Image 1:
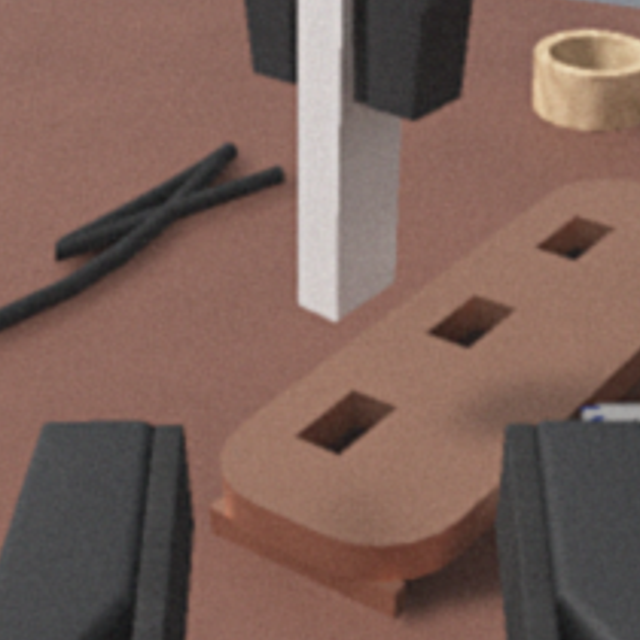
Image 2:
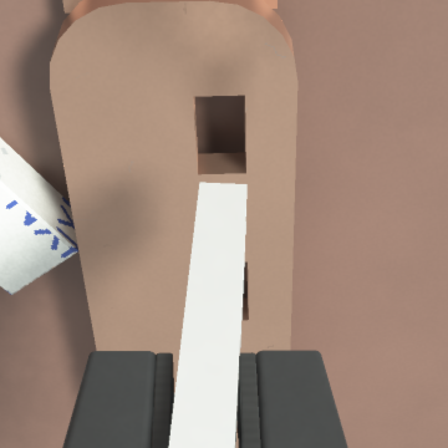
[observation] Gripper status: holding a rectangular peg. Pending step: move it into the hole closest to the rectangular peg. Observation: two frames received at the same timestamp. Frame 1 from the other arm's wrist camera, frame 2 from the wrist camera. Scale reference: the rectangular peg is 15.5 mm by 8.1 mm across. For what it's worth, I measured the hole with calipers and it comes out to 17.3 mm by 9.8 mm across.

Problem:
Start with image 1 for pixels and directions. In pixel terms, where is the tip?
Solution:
(347,292)
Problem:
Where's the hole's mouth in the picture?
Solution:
(346,421)
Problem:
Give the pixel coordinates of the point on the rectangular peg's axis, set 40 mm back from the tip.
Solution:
(351,76)
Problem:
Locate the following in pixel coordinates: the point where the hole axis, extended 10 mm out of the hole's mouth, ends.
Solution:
(344,374)
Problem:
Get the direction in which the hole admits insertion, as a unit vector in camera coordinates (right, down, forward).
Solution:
[0.00, 0.82, 0.57]
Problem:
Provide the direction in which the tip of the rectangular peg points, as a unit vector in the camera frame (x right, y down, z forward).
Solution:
[-0.05, 0.80, 0.60]
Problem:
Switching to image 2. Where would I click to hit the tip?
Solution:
(222,220)
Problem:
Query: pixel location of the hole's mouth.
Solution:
(220,136)
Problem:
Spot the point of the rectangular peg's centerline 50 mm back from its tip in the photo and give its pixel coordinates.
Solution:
(205,439)
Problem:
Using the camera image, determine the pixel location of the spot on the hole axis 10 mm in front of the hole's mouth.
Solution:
(221,164)
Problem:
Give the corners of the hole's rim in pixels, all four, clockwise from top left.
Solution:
(193,96), (245,95), (246,173), (197,174)
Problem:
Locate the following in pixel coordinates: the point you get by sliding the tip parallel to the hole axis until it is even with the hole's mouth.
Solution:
(221,143)
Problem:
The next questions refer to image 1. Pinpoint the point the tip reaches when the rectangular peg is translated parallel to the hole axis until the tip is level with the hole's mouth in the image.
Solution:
(351,417)
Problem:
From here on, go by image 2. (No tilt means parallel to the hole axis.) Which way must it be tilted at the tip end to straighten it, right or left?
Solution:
left
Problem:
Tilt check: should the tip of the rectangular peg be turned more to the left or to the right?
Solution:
left
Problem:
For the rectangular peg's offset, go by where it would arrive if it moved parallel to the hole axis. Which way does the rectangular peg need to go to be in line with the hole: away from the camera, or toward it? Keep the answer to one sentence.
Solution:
It needs to go toward the camera.
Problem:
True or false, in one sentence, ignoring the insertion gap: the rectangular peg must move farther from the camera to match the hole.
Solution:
False, it must not move farther from the camera.
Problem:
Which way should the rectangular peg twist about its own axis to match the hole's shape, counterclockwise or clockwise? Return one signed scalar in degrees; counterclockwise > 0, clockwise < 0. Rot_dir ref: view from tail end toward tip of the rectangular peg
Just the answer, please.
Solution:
2.4
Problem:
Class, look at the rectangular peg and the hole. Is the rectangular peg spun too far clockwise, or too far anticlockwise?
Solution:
clockwise
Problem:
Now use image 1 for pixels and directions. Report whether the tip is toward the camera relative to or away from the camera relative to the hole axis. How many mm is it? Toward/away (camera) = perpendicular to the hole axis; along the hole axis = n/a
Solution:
away, 1.2 mm
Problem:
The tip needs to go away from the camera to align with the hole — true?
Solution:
no
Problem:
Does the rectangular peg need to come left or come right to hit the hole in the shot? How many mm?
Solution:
Left, 0.9 mm
